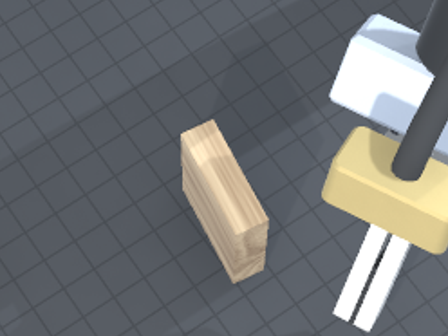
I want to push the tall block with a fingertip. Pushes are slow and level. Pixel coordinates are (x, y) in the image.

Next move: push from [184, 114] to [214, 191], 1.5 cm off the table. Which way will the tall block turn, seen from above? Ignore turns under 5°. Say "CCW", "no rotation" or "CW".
no rotation
